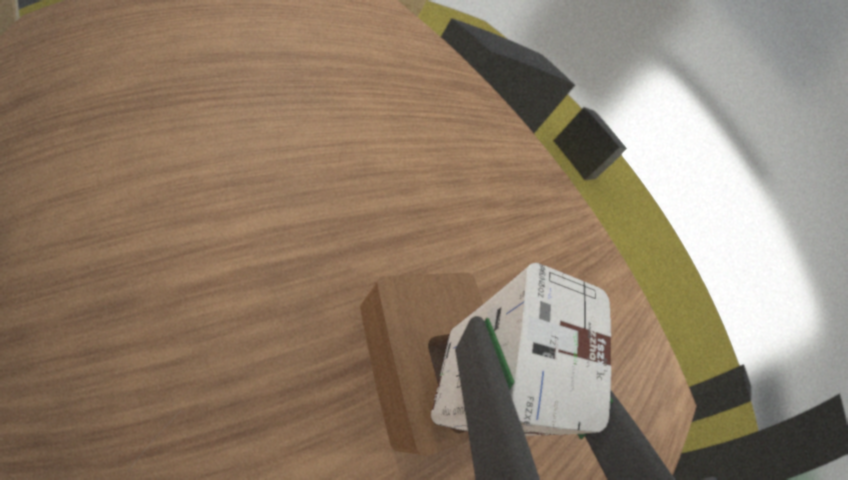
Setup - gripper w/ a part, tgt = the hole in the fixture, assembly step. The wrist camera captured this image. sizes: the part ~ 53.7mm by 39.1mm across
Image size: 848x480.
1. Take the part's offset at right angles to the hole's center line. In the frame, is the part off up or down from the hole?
down
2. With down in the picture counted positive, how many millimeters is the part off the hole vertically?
2 mm
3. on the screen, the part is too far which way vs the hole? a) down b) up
a
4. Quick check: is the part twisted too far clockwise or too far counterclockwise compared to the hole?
clockwise
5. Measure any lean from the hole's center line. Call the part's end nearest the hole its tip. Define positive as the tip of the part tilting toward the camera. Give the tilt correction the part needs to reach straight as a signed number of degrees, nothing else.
10
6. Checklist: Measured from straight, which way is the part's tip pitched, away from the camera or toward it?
The tip is pitched 10° away from the camera.
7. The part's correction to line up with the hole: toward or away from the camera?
Away
